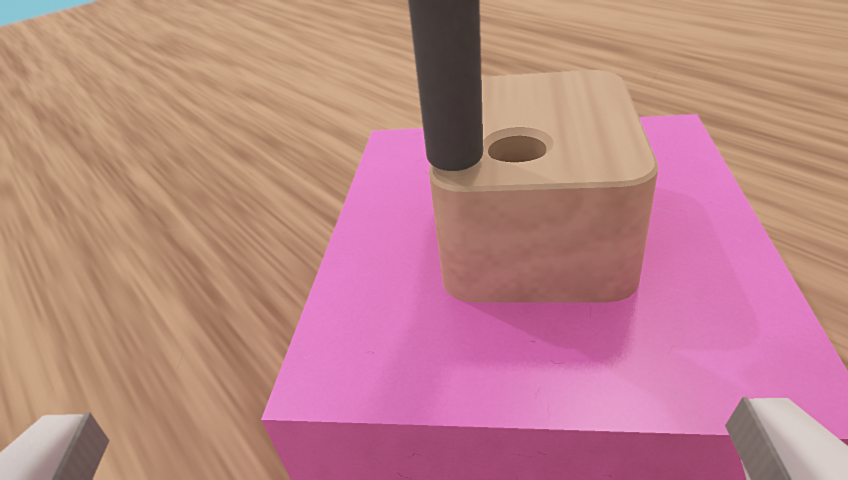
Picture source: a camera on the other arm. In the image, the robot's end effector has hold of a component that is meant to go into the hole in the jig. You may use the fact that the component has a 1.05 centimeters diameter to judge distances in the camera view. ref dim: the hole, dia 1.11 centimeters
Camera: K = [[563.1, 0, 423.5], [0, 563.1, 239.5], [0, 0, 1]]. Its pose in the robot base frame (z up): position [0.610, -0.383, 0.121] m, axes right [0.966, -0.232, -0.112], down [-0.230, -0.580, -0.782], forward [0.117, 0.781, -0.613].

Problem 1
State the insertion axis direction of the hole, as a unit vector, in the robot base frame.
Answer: [0.00, 0.00, -1.00]
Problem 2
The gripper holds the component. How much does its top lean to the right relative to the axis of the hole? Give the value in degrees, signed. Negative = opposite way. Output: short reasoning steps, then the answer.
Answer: Tip at [454, 154]
20 mm back along its center line: [447, 54]
If it were straight, that would be at [445, 45]
The difference has a component of 3.2 px to the right
At about 6.26 px/mm, that's 3.2 / 6.26 = 0.5 mm
Its top leans asin(0.5 / 20) = 1° that way, so its tip points to the left
Final answer: 1
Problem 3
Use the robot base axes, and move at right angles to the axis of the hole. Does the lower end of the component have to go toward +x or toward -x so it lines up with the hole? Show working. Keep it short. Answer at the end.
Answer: Move to the right ≈ 11.7 mm, along [0.96, -0.29, 0.00]
Move away from the viewer ≈ 5.3 mm, along [0.29, 0.96, 0.00]
x: 11.7 × 0.96 + 5.3 × 0.29 = 12.8 mm
Final answer: +x
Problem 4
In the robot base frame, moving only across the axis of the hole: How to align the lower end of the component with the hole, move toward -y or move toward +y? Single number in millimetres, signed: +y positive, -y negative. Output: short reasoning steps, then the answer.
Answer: Move to the right ≈ 11.7 mm, along [0.96, -0.29, 0.00]
Move away from the viewer ≈ 5.3 mm, along [0.29, 0.96, 0.00]
y: 11.7 × -0.29 + 5.3 × 0.96 = 1.7 mm
Final answer: 1.7
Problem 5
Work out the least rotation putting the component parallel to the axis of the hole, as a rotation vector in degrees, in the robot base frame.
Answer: [-9, 1, 0]
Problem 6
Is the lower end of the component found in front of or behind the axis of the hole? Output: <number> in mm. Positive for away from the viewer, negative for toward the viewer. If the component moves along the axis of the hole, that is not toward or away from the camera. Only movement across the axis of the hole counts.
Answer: -5.3
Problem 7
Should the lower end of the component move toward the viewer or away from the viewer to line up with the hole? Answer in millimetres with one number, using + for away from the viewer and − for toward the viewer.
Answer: 5.3
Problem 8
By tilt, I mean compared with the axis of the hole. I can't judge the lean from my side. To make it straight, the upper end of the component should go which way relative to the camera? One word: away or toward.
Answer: away
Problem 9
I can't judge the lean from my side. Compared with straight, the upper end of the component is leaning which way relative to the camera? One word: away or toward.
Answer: toward
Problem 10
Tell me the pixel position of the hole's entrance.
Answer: [517, 143]
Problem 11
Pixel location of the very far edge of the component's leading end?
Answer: [454, 137]
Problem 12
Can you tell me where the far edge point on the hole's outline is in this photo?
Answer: [515, 130]
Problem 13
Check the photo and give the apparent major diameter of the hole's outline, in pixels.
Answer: 59 px
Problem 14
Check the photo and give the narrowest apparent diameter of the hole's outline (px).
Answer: 28 px
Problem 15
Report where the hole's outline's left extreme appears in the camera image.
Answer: [487, 145]
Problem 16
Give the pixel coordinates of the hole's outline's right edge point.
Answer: [546, 141]
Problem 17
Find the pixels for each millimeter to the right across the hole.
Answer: 5.3
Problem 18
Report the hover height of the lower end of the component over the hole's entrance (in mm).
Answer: 1.7 mm
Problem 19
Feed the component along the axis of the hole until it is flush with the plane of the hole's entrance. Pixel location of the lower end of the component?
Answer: [455, 162]
